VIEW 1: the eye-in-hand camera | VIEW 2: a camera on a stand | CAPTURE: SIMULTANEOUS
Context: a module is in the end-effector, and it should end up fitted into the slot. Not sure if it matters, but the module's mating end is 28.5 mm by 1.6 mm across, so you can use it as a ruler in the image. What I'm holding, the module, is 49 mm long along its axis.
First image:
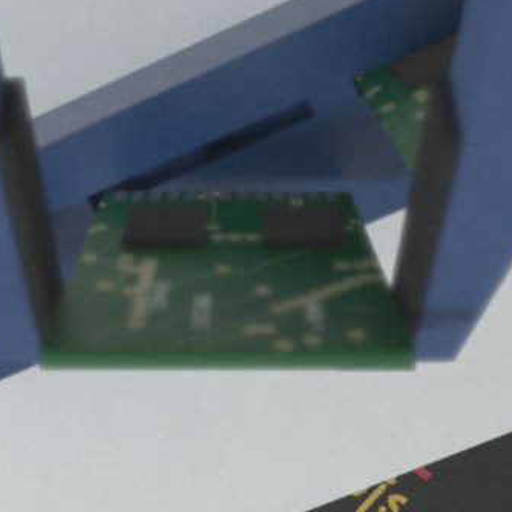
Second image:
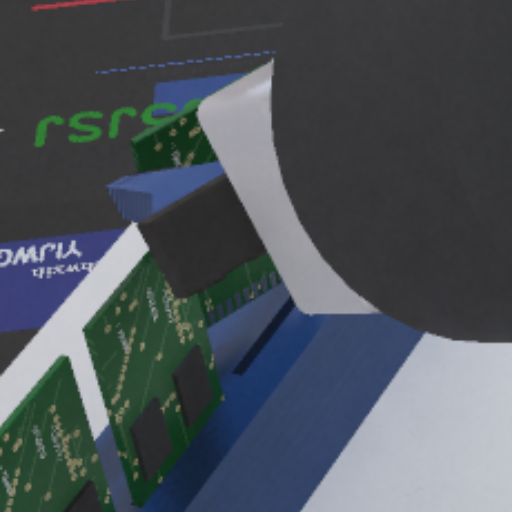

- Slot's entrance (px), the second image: (275, 323)
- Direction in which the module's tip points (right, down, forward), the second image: [0.04, 0.78, 0.62]

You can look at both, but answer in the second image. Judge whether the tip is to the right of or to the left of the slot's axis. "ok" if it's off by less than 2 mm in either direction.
Left

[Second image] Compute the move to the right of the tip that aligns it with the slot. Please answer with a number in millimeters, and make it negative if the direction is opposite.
5

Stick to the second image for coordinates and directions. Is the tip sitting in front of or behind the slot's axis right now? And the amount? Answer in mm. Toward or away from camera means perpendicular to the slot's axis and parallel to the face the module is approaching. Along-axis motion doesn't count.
2 mm behind

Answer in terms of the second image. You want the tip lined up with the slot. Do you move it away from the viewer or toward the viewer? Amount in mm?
2 mm toward
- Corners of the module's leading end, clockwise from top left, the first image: (105, 191), (349, 191), (349, 204), (105, 204)
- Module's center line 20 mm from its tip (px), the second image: (227, 223)
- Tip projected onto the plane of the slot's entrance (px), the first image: (227, 185)

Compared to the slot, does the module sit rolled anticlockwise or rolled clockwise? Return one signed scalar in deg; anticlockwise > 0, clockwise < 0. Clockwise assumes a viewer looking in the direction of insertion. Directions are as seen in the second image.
-24

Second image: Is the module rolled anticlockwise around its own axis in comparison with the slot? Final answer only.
No
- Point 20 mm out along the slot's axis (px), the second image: (257, 244)
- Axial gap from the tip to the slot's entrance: 6 mm
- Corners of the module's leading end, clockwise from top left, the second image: (180, 339), (303, 263), (308, 266), (185, 343)
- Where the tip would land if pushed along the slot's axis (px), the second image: (250, 323)
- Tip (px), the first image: (227, 197)
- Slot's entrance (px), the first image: (199, 157)
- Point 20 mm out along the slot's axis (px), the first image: (194, 201)
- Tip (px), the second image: (245, 302)
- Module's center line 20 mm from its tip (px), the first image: (227, 248)

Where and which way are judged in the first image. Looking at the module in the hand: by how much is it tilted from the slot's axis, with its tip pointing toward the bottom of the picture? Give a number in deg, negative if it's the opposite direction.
1
